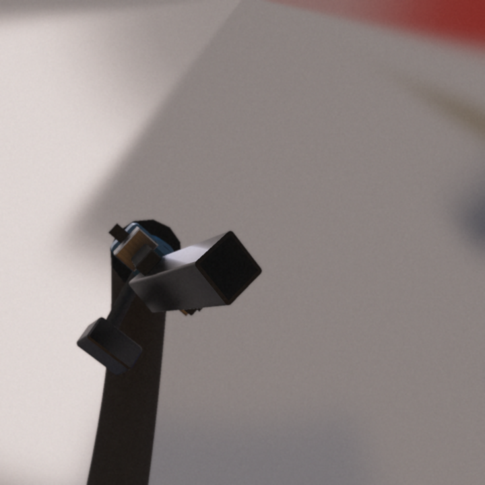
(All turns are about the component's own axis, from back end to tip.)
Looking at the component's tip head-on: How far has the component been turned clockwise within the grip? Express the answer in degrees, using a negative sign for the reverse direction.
9.6
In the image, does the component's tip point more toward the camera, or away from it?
toward
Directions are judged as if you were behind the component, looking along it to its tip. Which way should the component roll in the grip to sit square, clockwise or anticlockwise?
clockwise
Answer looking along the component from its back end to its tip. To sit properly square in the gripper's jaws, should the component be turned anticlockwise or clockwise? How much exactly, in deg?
clockwise, 9.6 degrees
